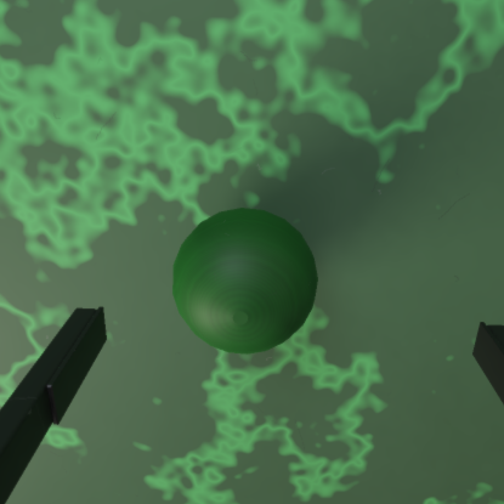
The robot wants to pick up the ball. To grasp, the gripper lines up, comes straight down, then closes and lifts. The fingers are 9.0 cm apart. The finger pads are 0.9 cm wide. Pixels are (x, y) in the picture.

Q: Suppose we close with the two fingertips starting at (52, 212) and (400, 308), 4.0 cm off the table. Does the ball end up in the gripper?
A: No.
